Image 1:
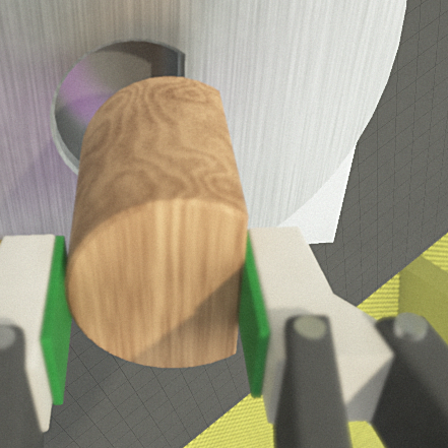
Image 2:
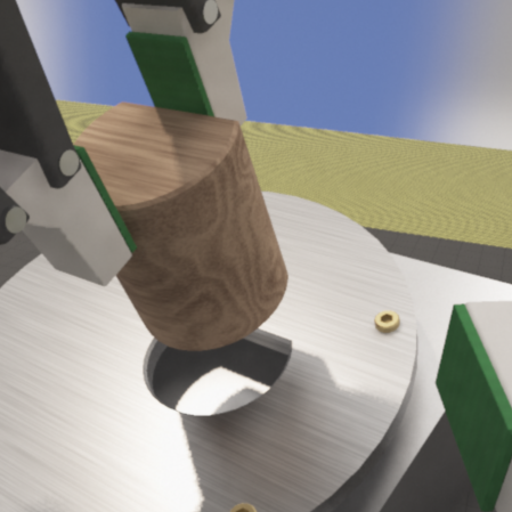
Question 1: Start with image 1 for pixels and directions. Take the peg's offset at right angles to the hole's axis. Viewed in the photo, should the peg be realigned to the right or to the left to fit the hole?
Left
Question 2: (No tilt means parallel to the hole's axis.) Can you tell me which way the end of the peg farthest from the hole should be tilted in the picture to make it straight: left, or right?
Right
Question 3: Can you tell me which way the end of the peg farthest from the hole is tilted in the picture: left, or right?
Left
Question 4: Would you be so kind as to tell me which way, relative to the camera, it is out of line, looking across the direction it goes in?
Away from the camera
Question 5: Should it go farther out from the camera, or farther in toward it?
Farther in toward the camera, 1.3 mm.
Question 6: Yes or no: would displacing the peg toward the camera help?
Yes
